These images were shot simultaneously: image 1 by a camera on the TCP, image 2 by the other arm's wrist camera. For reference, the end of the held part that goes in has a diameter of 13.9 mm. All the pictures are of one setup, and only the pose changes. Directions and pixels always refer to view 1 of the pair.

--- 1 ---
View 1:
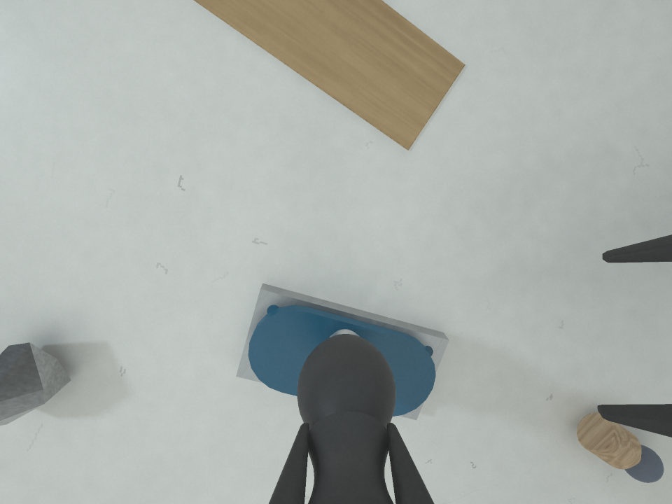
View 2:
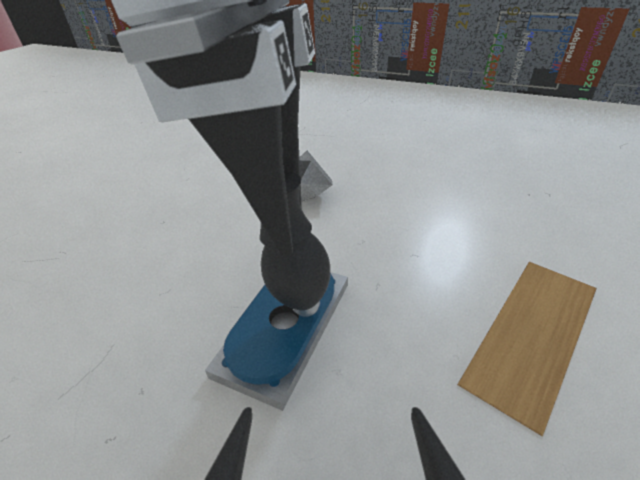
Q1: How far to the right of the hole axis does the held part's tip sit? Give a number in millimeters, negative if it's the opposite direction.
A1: -2
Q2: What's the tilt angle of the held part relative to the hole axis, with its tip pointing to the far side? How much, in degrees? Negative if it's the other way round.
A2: -8
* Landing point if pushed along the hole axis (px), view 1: (344, 337)
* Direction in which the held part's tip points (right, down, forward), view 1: [0.00, -0.38, 0.92]

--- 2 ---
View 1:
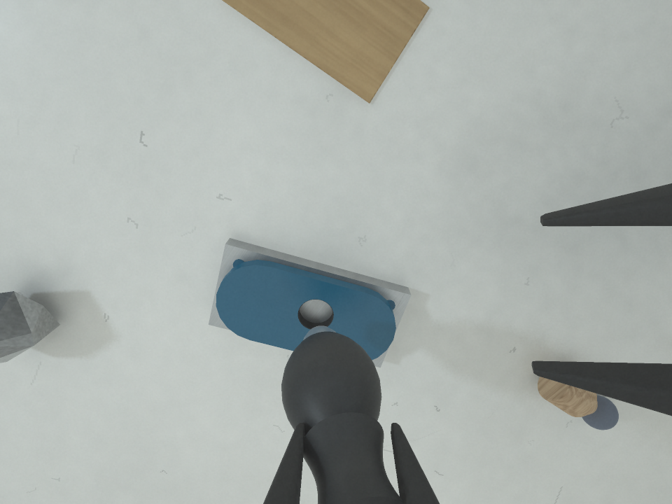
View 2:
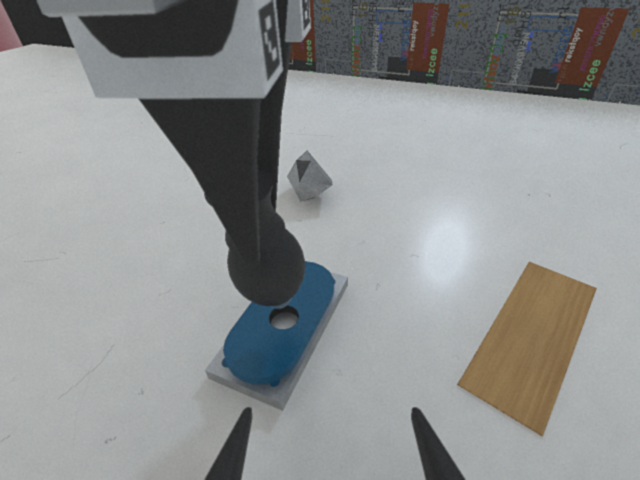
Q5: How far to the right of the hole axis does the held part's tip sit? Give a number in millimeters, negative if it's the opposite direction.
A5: 2
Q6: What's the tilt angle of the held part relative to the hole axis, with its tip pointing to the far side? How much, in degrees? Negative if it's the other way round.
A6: -2
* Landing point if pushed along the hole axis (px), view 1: (321, 315)
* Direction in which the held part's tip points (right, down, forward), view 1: [-0.17, -0.42, 0.89]

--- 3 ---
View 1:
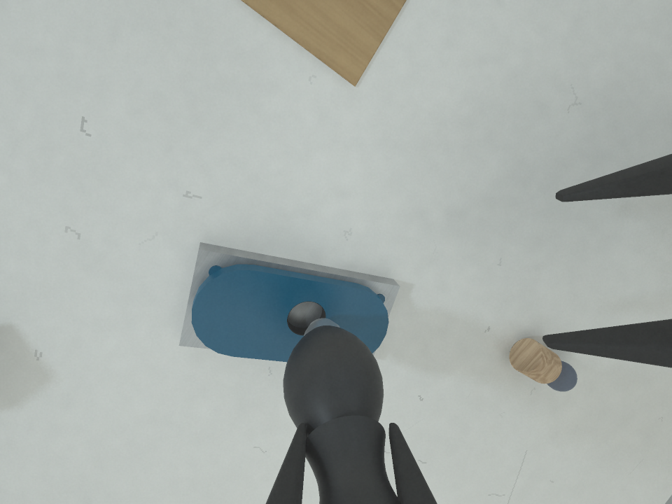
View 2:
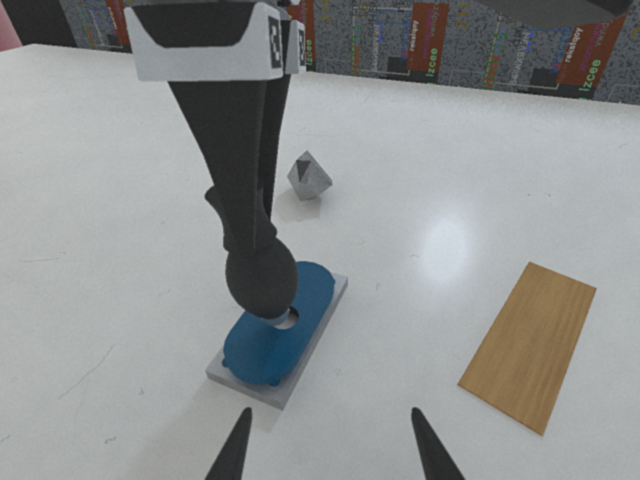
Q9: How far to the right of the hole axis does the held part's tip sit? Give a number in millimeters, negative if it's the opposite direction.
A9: 4
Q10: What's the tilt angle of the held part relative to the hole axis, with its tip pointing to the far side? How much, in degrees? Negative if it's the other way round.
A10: -7
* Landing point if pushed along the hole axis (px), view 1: (318, 322)
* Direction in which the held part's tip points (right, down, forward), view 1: [-0.17, -0.49, 0.85]

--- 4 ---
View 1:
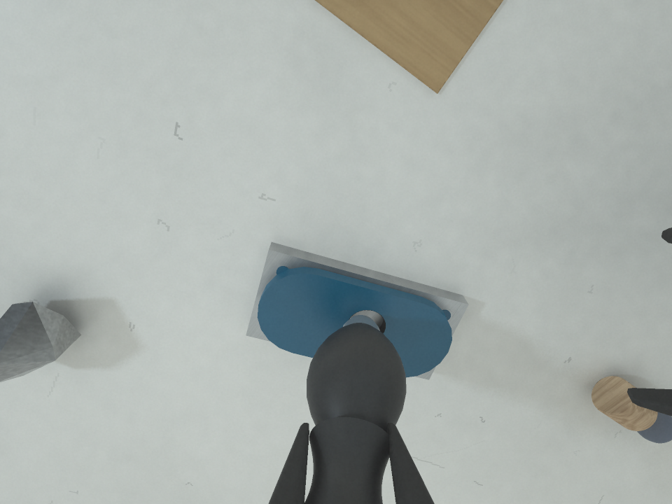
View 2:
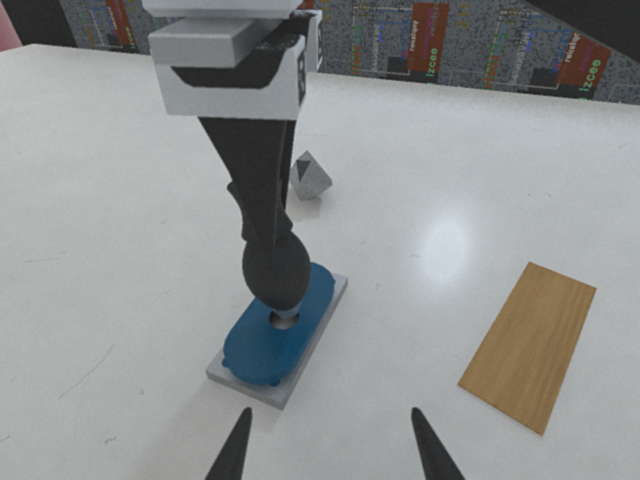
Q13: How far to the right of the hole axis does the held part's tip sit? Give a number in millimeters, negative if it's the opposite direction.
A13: -2
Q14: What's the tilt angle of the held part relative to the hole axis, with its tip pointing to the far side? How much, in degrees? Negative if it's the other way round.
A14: -7
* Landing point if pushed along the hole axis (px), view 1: (361, 322)
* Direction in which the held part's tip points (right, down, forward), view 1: [0.12, -0.52, 0.84]

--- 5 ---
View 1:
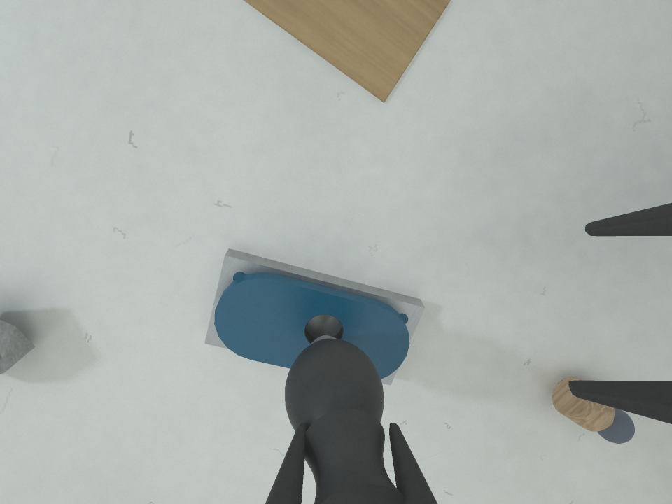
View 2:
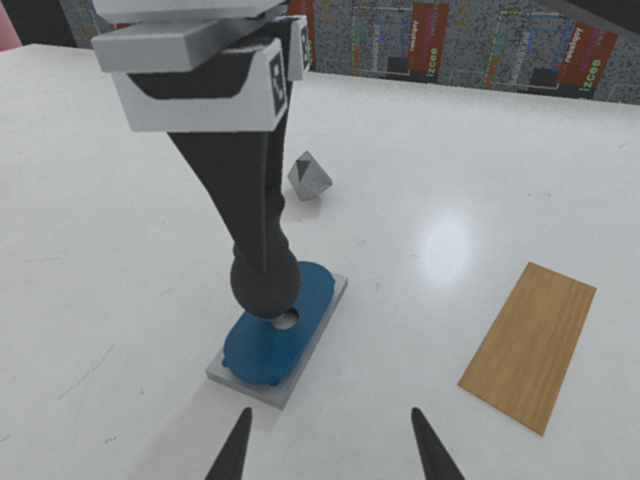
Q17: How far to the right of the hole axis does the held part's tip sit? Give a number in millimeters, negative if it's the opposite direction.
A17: 0
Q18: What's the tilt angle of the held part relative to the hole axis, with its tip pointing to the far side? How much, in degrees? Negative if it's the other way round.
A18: 2
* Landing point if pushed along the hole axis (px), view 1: (324, 343)
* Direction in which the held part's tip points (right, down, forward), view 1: [-0.14, -0.32, 0.94]
